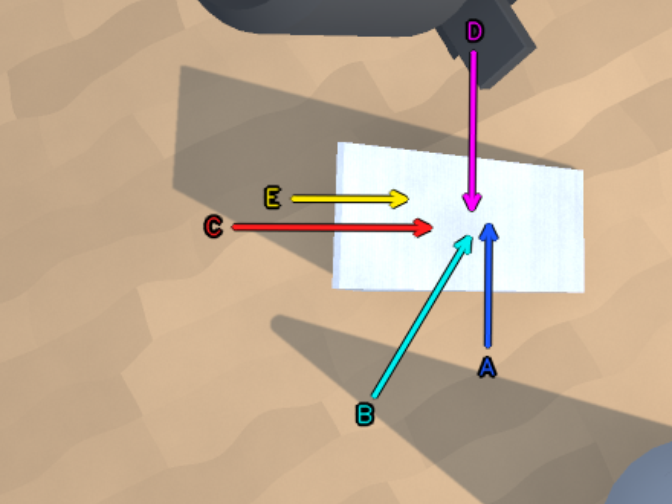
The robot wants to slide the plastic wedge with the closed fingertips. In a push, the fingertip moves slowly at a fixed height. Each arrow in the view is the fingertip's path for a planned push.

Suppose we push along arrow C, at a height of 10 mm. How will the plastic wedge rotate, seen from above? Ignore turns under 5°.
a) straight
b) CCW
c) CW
a
